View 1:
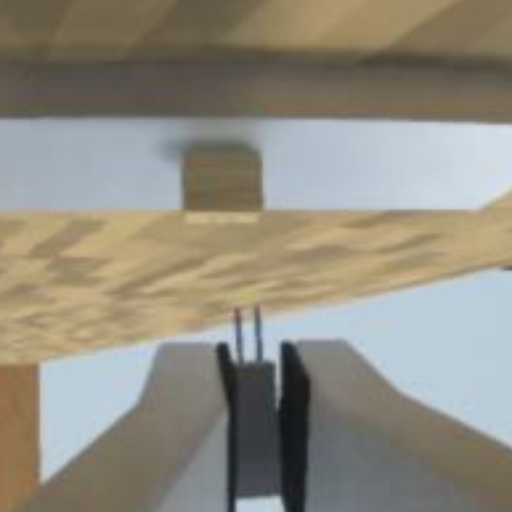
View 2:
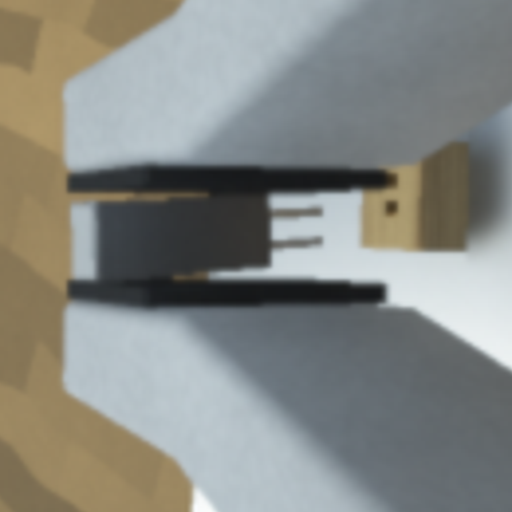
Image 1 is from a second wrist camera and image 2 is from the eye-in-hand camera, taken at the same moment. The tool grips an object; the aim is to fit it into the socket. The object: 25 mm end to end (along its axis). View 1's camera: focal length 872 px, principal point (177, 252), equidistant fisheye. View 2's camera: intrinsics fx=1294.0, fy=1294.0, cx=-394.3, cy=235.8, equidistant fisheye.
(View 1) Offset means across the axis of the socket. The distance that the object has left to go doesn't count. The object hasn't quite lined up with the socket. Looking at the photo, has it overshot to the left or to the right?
It has overshot to the right.

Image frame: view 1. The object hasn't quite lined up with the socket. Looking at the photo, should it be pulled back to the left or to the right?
It should be pulled back to the left.

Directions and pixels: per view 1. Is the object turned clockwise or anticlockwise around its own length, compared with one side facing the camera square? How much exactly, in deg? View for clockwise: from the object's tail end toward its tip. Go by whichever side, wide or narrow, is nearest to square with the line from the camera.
Unclear from this view: somewhere between 14° clockwise and 35° anticlockwise. A closer look or another angle would help.

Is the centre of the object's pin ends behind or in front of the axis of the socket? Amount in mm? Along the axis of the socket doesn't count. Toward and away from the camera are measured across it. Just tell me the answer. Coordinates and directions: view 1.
in front, 0.4 mm

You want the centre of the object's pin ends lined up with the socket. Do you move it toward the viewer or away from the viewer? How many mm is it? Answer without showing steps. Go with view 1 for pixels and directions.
away, 0.4 mm

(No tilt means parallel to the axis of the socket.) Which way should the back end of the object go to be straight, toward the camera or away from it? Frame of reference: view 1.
Toward the camera, by 9°.

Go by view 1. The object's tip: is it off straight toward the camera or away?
Toward, by 9°.

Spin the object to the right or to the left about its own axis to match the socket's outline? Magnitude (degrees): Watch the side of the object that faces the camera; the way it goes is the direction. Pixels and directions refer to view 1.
Hard to tell from this view: somewhere between 21° left and 12° right. A closer look or another angle would help.

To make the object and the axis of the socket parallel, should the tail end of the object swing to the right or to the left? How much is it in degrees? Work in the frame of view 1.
left, 2°

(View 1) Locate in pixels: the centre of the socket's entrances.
(221, 218)

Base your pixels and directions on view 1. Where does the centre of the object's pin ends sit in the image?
(246, 307)

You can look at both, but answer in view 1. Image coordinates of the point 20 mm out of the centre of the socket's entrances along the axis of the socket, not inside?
(224, 370)

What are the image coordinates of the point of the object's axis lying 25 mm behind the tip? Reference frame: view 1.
(257, 494)

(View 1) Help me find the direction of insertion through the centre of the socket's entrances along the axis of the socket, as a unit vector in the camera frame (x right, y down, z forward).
[-0.02, -0.99, 0.17]

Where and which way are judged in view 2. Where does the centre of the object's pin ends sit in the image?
(320, 226)

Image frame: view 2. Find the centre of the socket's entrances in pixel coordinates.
(390, 194)

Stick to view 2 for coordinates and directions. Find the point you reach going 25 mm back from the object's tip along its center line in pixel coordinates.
(84, 242)

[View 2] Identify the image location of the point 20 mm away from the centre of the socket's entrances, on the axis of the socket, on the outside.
(255, 189)

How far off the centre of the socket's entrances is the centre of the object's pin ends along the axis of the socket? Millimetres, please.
11.9 mm

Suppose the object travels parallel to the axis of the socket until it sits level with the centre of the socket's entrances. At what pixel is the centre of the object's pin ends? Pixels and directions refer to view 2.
(396, 227)

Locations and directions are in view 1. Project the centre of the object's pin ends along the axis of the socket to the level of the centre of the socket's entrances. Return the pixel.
(244, 216)

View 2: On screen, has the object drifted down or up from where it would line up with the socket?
Down

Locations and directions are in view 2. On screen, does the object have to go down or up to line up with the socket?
Up
